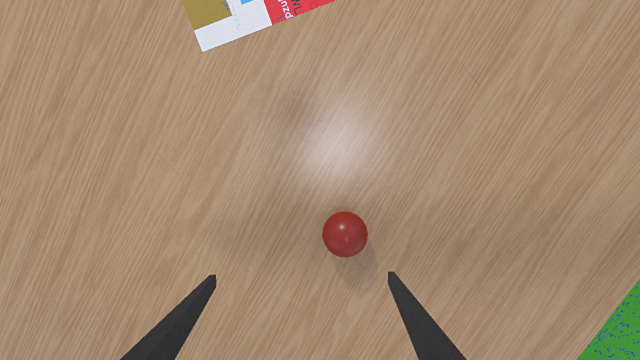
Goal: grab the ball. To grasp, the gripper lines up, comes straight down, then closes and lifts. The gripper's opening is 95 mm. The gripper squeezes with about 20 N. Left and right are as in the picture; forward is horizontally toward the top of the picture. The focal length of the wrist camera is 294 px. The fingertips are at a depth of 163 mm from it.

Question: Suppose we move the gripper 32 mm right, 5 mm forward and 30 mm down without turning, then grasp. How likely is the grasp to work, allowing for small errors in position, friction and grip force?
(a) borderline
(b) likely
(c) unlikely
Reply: c

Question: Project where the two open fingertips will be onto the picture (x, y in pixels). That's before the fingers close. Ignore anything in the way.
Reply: (280, 248) and (425, 246)

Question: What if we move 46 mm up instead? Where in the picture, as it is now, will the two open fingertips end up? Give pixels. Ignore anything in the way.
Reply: (177, 337) and (414, 333)

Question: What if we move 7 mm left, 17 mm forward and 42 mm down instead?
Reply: (224, 225) and (363, 223)

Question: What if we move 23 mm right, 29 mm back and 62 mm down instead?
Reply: (274, 273) and (396, 271)

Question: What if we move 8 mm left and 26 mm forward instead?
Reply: (198, 235) and (374, 232)
